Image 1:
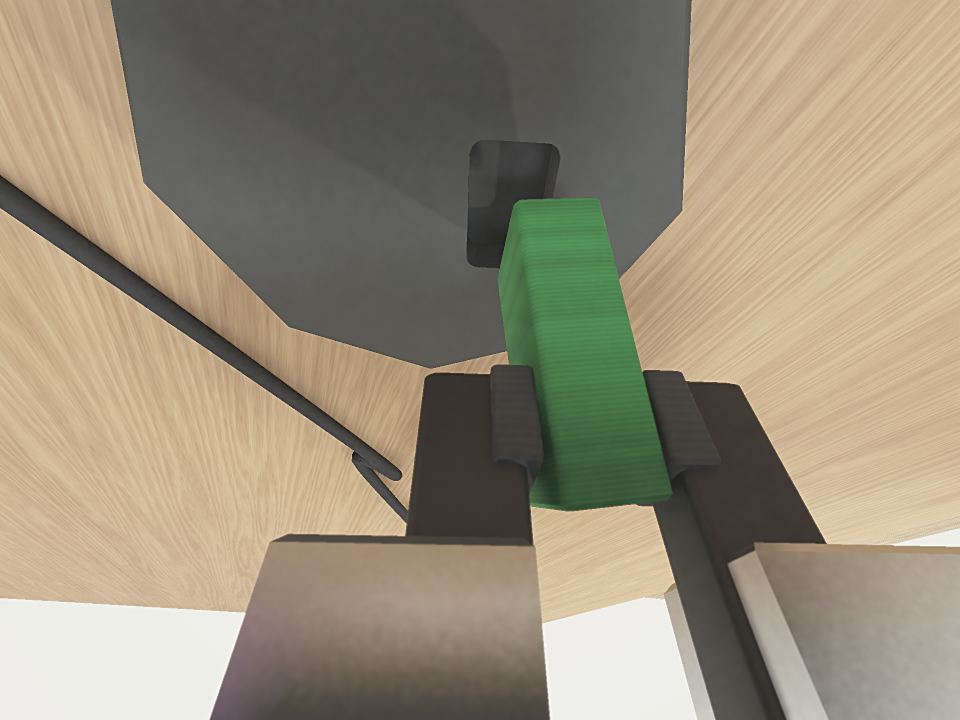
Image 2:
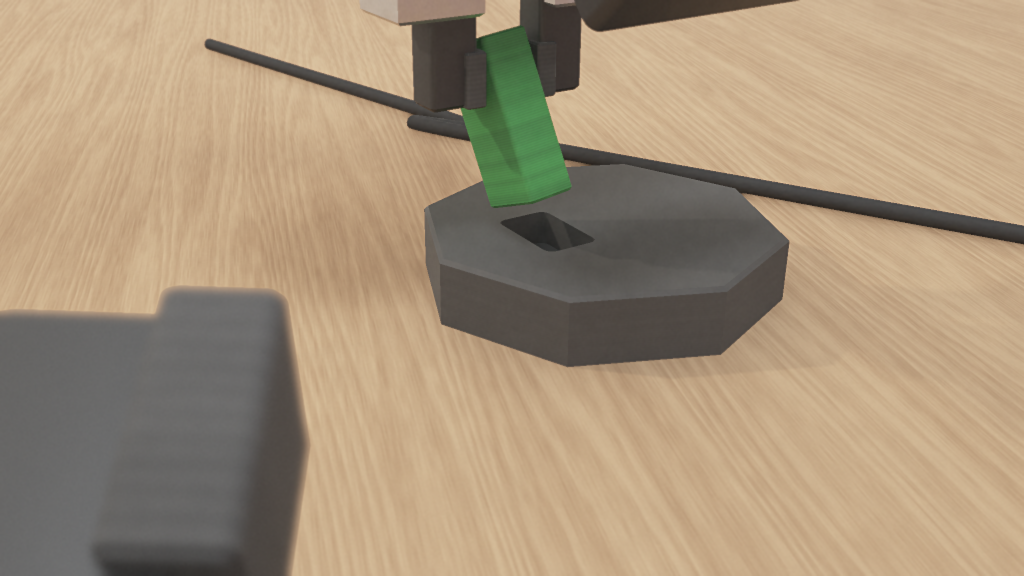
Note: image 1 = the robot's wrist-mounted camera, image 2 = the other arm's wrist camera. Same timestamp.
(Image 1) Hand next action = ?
Tilt the grasped rectangular peg's rear end 23° toward the viewer, pivoting on its tip. Shift the grasped rectangular peg 5 mm to the left and 1 mm toward the viewer. Then push it straight in.
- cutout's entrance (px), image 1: (508, 213)
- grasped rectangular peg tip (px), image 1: (541, 243)
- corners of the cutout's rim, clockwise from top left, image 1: (469, 138), (563, 144), (538, 270), (465, 266)
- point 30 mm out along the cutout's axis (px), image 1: (518, 315)
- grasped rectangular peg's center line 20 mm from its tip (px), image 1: (559, 345)
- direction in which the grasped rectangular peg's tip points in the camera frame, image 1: [-0.10, -0.94, 0.32]
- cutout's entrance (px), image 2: (546, 230)
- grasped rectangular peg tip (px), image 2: (531, 199)
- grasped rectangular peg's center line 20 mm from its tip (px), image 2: (509, 127)
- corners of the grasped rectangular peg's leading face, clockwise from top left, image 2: (493, 208), (529, 194), (570, 189), (533, 203)
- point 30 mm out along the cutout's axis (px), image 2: (548, 126)
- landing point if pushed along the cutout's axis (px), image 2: (530, 235)
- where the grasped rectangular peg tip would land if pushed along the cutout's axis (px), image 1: (535, 213)
